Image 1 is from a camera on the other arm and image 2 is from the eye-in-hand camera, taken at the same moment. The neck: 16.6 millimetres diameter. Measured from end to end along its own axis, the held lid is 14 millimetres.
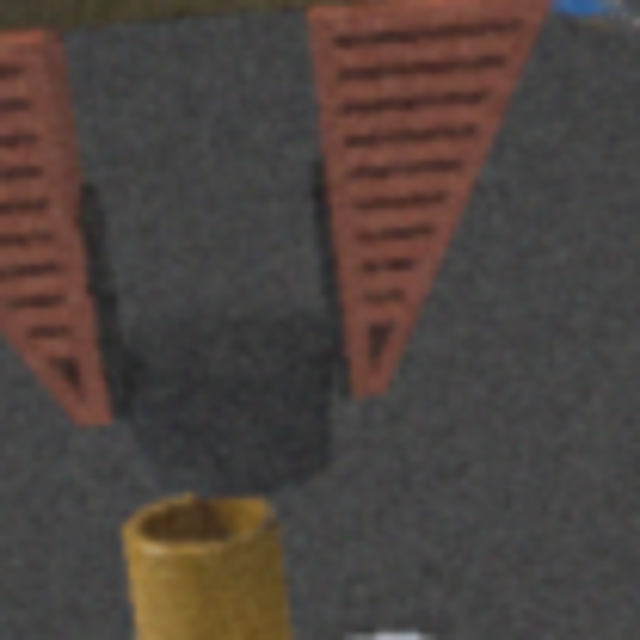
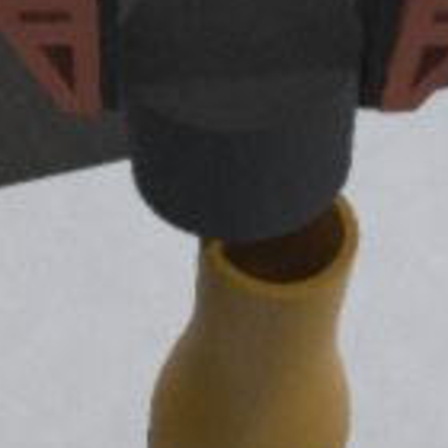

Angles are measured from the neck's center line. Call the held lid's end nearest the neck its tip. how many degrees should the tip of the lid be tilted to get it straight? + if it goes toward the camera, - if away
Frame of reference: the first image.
+5°
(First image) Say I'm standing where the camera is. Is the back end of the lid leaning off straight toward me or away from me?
Toward
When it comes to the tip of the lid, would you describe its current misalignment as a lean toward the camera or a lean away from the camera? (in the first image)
Away
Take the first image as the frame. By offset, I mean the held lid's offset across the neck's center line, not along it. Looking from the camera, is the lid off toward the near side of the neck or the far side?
Near side
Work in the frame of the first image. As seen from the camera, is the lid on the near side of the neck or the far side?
near
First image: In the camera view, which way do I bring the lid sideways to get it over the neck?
To the left
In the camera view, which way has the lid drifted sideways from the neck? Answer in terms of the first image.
To the right
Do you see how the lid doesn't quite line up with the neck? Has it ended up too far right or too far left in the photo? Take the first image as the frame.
It's ended up too far right.
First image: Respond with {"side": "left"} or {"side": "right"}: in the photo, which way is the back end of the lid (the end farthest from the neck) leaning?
{"side": "right"}
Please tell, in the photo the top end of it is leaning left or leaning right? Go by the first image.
right
